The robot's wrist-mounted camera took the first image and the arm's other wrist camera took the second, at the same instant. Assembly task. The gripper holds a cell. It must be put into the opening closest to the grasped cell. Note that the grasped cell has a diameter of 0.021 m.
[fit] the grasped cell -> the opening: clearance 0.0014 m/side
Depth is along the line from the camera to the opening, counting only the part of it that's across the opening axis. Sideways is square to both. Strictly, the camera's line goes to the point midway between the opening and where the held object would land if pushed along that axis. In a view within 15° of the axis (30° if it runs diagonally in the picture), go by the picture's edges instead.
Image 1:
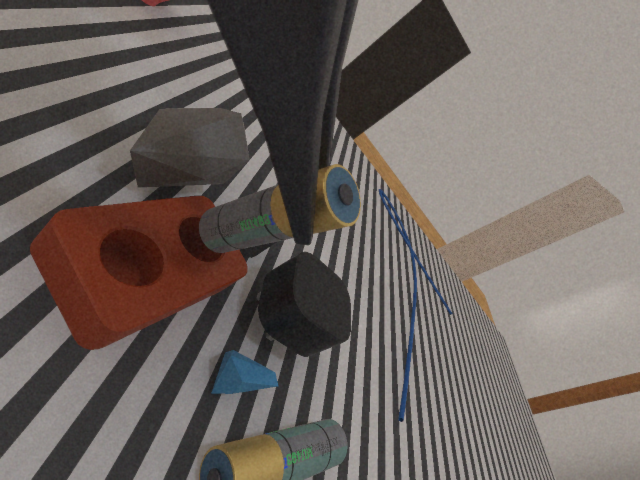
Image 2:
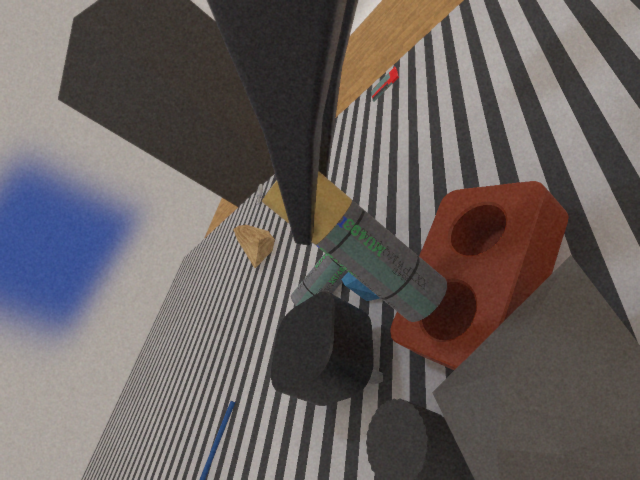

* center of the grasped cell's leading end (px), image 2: (425, 299)
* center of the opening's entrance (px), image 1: (203, 238)
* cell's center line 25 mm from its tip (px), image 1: (255, 220)
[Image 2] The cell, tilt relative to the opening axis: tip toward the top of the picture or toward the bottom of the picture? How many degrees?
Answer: down, 7°
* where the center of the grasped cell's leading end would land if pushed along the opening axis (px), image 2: (442, 309)
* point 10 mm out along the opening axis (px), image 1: (216, 227)
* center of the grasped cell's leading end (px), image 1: (219, 230)
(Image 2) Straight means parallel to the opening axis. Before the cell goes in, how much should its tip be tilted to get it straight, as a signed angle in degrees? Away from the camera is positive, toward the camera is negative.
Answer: +19°
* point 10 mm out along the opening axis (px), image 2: (429, 298)
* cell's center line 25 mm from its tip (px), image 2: (376, 257)
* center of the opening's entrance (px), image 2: (445, 309)
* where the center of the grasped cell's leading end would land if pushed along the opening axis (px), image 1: (205, 240)
